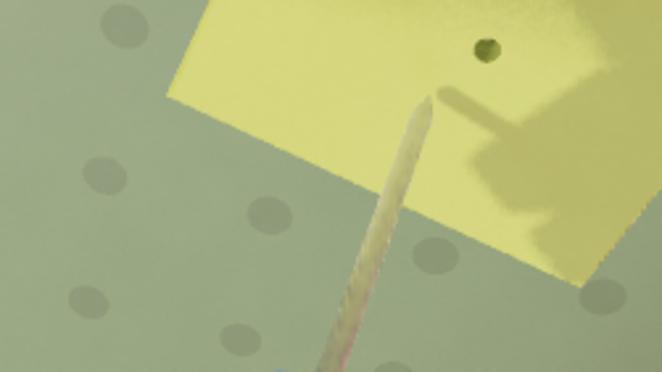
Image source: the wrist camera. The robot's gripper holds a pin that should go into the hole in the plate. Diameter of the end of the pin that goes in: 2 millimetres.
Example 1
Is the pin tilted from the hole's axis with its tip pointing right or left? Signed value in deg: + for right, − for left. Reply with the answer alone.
9
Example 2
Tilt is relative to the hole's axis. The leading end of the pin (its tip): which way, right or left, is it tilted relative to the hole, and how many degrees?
Right, 9°
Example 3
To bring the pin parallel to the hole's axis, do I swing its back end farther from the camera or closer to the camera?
Closer
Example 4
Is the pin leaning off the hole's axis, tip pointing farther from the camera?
No
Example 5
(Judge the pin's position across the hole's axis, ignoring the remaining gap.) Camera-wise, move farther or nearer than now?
Nearer
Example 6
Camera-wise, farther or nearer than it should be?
Farther
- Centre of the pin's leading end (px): [429, 96]
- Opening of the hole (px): [487, 50]
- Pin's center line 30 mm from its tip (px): [348, 317]
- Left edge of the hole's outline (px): [473, 49]
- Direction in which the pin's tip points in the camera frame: [0.31, -0.63, 0.71]
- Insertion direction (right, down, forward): [0.16, -0.56, 0.81]
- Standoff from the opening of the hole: 1.8 mm
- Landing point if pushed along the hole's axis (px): [430, 87]
